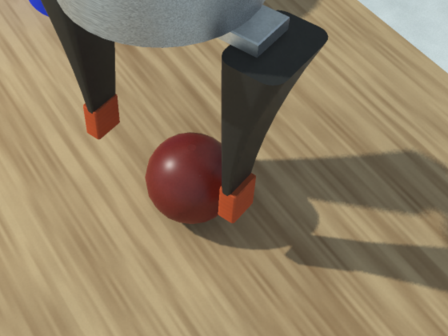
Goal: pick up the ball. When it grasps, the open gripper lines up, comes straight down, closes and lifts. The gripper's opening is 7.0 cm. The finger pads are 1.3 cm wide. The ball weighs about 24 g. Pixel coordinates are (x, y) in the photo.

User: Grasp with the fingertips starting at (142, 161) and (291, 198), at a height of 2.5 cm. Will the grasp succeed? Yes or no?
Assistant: Yes
